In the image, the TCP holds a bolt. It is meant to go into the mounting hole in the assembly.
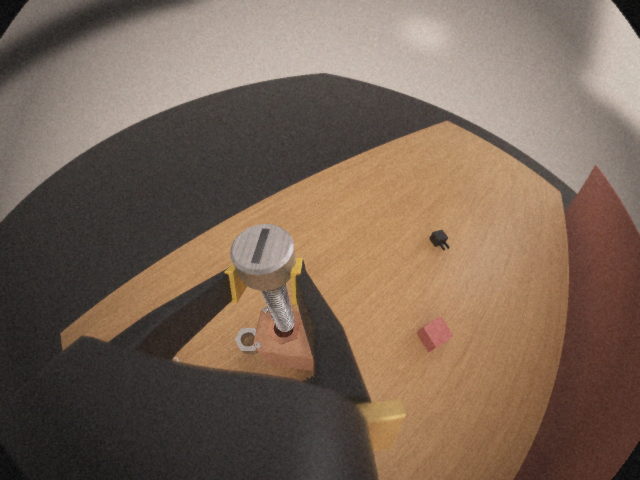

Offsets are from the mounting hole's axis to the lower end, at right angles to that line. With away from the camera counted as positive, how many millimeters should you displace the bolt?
-2.2 mm

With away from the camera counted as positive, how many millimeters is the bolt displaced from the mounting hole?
2.2 mm

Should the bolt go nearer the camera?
Yes

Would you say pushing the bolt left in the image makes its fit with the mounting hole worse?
No

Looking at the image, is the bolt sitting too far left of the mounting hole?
No

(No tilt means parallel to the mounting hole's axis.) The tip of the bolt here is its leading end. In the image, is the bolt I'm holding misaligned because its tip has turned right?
Yes

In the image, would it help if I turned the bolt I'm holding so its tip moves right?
No
